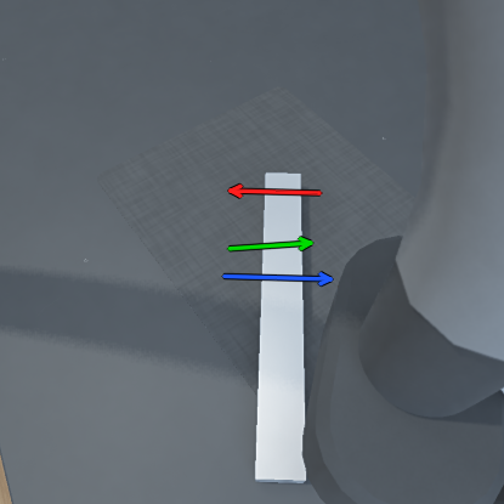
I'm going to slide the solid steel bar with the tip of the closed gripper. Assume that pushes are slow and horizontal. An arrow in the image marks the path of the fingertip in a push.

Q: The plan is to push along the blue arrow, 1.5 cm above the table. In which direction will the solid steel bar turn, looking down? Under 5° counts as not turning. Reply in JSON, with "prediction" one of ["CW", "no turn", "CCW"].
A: {"prediction": "CW"}
